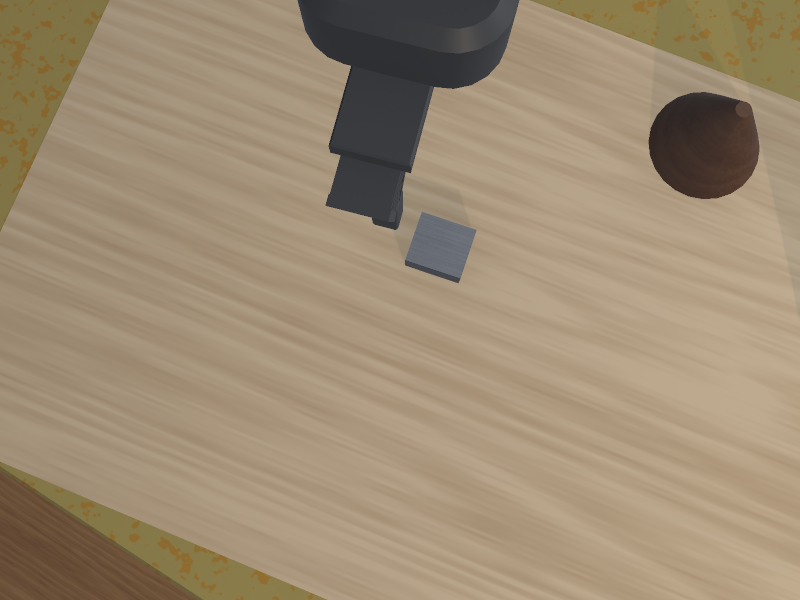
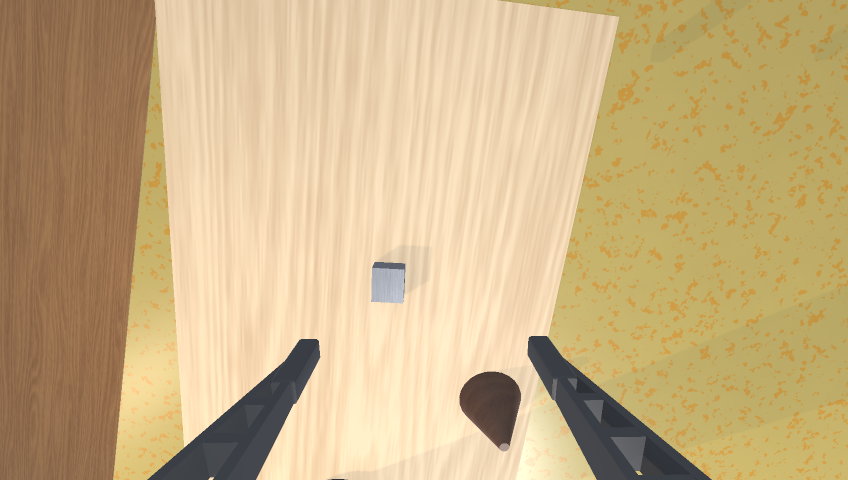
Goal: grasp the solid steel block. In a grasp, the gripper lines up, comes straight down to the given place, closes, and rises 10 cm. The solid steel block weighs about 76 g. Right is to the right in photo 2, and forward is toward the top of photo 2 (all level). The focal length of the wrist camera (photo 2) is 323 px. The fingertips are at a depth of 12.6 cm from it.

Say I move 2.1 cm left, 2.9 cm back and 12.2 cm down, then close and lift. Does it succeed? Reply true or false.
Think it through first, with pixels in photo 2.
Open fingertips: [344, 295] and [448, 293]
Their height above the table: 0.7 cm
Way in: clear.
The fingers overlap it by 0.9 cm from their tips.
Width at the pads: 2.3 cm
Once gripped, the pads press on it head-on.
Weight: about 76 g
Center of mass: [388, 282], 1.2 cm horizontally from the middle of where it's gripped
The pads can hold that.
Answer: true

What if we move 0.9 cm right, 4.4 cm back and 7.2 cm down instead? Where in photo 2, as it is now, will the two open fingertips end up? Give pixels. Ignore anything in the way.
[372, 347] and [499, 345]

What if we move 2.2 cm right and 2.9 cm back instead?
[379, 410] and [576, 408]

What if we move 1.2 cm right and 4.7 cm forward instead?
[343, 230] and [570, 228]

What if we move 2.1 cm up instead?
[300, 384] and [547, 380]

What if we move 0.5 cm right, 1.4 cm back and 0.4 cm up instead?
[332, 386] and [542, 383]

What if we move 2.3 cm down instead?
[335, 320] and [511, 318]

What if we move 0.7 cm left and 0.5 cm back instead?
[302, 361] and [508, 358]

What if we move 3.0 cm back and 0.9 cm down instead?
[331, 397] and [515, 394]
